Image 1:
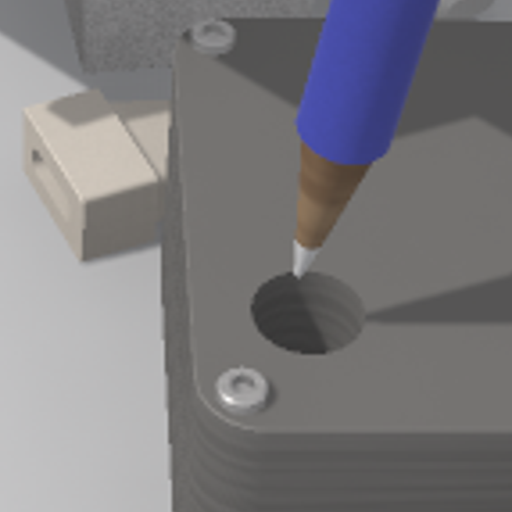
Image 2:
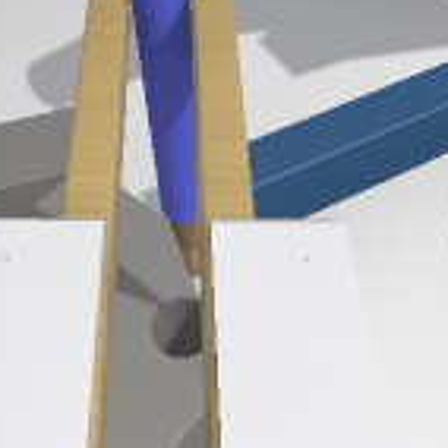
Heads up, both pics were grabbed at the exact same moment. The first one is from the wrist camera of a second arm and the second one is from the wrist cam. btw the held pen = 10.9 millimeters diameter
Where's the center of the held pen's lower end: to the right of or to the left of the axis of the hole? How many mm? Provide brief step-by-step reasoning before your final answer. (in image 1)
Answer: Leading end at (298, 273), hole at (308, 312)
Gap along the axis ≈ 10.2 mm
Pushed straight in, it lands at (291, 331)
Its miss has a component of 14.2 px to the left
Scale that way ≈ 8.19 px/mm
Offset = 14.2 / 8.19 = 1.7 mm
=> left, 1.7 mm
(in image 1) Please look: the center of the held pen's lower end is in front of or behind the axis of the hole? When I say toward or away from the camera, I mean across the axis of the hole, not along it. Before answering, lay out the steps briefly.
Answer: Image 1: leading end at (298, 273), hole at (308, 312)
Image 2: leading end at (198, 292), hole at (182, 326)
Let g be the gap along the axis, d the offset away from image 1's camera, and s the offset to the right in image 1
s ≈ -1.7 mm
In image 1 it looks 4.4 mm out along the axis: 0.69 g + 0.72 d = 4.4
In image 2 it looks 6.2 mm out along the axis: 0.56 g - 0.48 d + 0.68 s = 6.2
Solving: g = 10.1 mm, d = -3.6 mm
=> in front
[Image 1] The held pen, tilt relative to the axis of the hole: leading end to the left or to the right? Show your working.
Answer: Leading end at (298, 273)
30 mm back along its center line: (355, 92)
If it were straight, that would be at (322, 81)
The difference has a component of 34.6 px to the right
At about 9.18 px/mm, that's 34.6 / 9.18 = 3.8 mm
Its tail end leans asin(3.8 / 30) = 7° that way, so its leading end points to the left
=> left
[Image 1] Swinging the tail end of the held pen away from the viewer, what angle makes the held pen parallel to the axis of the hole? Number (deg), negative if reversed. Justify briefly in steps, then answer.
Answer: Leading end at (298, 273)
30 mm back along its center line: (355, 92)
If it were straight, that would be at (322, 81)
The difference has a component of 4.4 px toward the viewer
At about 5.97 px/mm, that's 4.4 / 5.97 = 0.7 mm
Its tail end leans asin(0.7 / 30) = 1° that way, so its leading end points away from the viewer
=> +1
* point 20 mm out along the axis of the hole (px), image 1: (323, 194)
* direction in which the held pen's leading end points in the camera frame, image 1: [-0.19, 0.67, 0.71]
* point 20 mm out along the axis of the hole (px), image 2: (178, 266)
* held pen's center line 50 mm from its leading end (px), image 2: (173, 100)
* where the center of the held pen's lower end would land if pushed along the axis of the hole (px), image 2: (199, 322)
